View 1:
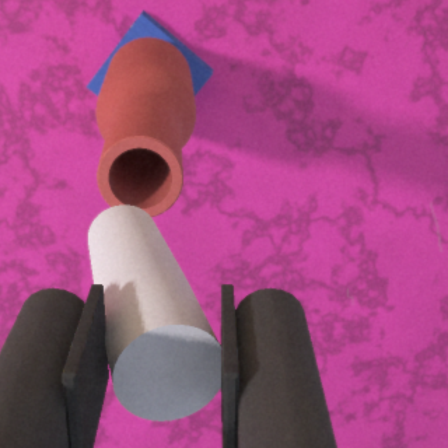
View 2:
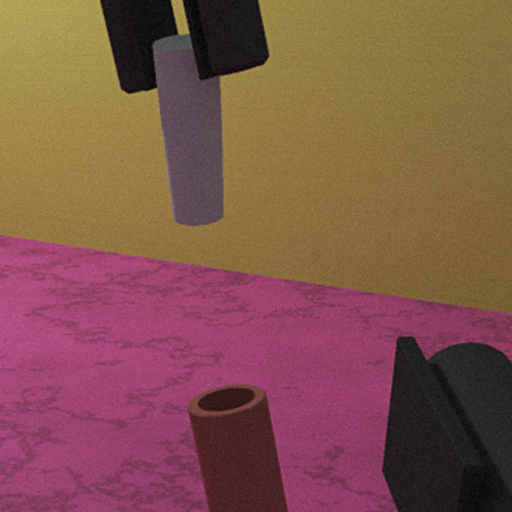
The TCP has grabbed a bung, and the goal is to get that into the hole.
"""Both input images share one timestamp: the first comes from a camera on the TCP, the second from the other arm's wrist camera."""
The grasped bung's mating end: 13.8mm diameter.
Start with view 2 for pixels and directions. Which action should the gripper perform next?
Tilt the bung's rear end 6.2° left and 9.4° farther from the camera, pivoting on its tip. Shift the bung 1.9 mm left and 4.3 mm closer to the camera. Then push it straight in.

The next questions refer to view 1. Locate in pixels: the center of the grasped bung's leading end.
[122, 237]

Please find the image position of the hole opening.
[140, 178]

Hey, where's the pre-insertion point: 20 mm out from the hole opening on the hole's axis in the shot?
[137, 209]

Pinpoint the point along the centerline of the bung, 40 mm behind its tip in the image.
[167, 367]

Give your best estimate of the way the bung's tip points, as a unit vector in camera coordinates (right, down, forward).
[-0.24, -0.46, 0.85]

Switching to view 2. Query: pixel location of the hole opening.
[226, 399]

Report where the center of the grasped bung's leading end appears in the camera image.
[198, 216]

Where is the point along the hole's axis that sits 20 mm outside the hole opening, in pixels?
[211, 323]

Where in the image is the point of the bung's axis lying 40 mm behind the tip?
[185, 48]

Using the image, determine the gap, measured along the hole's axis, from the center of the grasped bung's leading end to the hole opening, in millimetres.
45.5 mm

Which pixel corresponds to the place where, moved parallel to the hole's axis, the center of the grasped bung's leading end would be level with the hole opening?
[232, 391]

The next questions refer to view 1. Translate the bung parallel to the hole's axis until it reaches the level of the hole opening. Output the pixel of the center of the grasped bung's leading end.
[132, 159]

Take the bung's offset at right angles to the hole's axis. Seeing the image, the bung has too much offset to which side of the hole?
The left

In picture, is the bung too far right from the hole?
No
